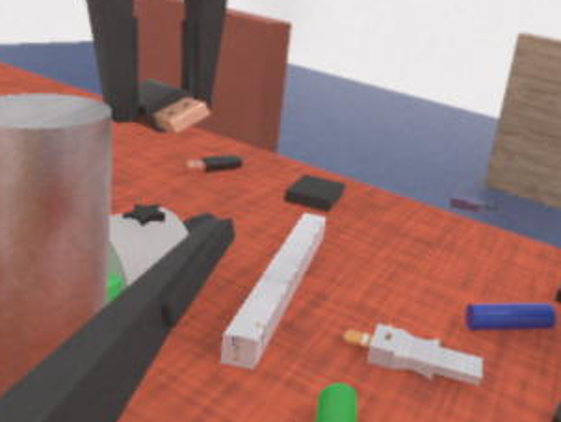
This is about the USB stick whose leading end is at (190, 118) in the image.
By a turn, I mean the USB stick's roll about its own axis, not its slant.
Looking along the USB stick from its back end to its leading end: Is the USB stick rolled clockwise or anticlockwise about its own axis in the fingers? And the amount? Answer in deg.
Clockwise, 26°
